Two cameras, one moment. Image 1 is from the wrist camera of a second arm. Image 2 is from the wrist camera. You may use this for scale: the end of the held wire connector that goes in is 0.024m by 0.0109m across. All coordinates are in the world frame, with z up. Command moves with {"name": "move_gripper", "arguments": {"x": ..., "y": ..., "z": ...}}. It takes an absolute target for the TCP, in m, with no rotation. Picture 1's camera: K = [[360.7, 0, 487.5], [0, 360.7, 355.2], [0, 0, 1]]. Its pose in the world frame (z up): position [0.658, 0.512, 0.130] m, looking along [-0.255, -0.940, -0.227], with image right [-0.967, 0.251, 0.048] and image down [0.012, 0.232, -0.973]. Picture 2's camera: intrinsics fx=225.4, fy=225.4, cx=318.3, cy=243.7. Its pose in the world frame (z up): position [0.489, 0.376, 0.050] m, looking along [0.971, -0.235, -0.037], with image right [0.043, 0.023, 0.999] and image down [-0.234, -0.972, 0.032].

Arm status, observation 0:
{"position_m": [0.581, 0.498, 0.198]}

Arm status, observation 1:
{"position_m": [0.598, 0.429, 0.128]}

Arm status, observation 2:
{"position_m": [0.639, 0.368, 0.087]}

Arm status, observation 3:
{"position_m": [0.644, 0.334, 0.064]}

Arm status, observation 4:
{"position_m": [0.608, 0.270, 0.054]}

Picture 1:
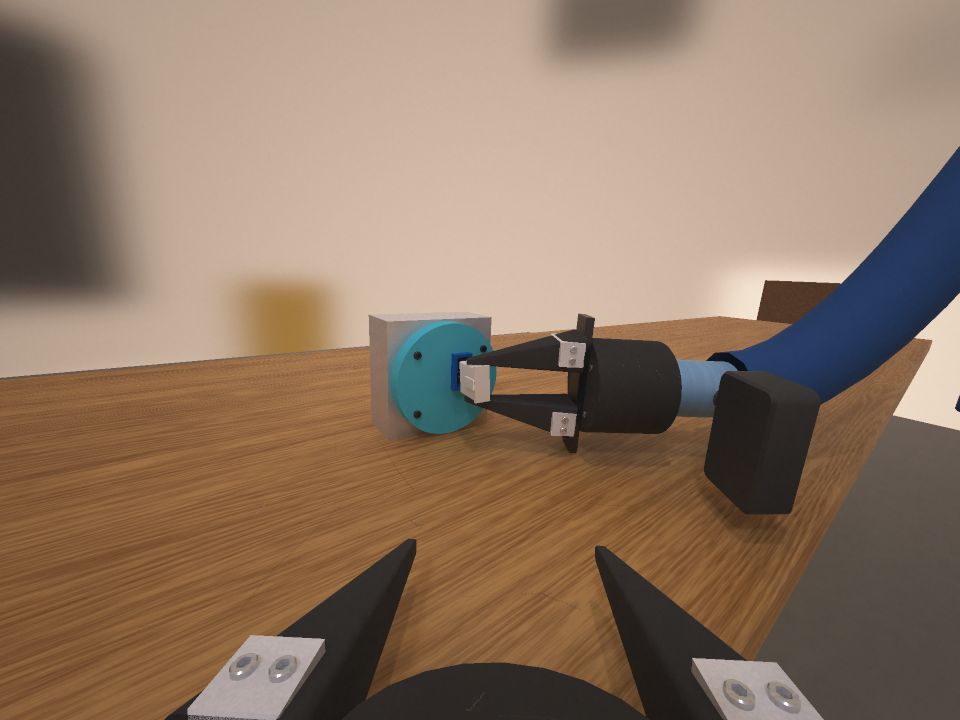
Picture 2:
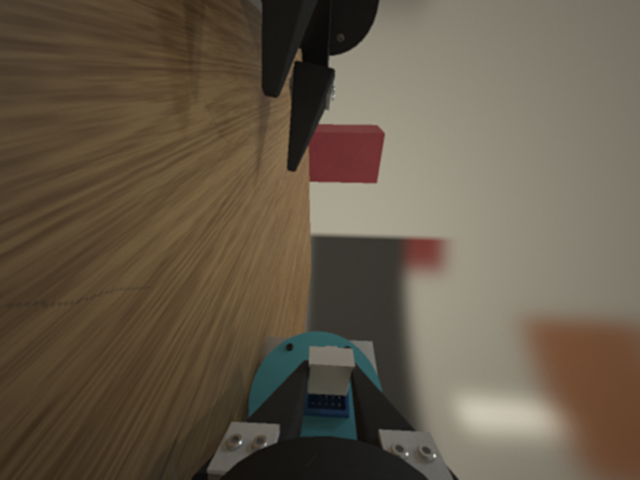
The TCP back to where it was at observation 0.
{"name": "move_gripper", "arguments": {"x": 0.581, "y": 0.498, "z": 0.198}}
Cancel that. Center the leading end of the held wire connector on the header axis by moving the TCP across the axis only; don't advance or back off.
{"name": "move_gripper", "arguments": {"x": 0.605, "y": 0.269, "z": 0.054}}
